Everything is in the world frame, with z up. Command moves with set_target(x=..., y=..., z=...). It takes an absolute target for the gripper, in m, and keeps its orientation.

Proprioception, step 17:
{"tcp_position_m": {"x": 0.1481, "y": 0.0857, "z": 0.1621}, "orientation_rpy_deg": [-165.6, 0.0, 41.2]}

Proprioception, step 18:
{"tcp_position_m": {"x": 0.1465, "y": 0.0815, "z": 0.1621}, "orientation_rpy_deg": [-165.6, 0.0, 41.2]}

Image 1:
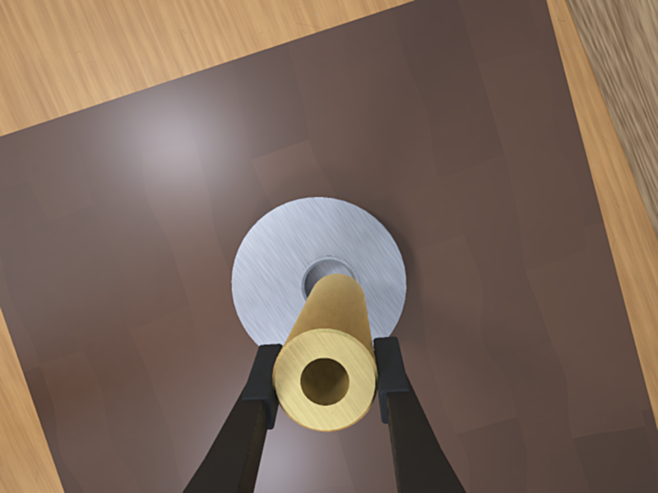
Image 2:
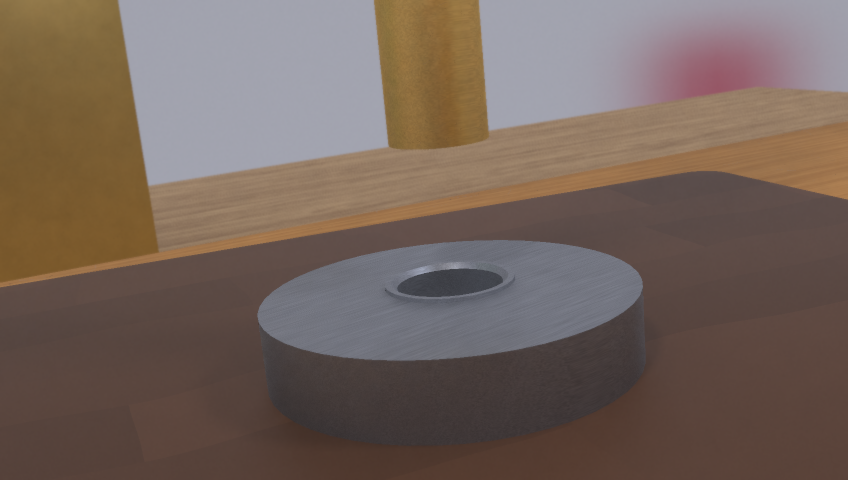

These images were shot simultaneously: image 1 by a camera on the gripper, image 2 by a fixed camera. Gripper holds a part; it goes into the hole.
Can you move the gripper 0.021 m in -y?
set_target(x=0.1465, y=0.0605, z=0.1621)
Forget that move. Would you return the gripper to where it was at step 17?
set_target(x=0.1481, y=0.0857, z=0.1621)
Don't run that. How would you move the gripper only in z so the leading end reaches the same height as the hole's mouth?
set_target(x=0.1465, y=0.0815, z=0.1195)
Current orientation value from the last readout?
[-165.6, 0.0, 41.2]
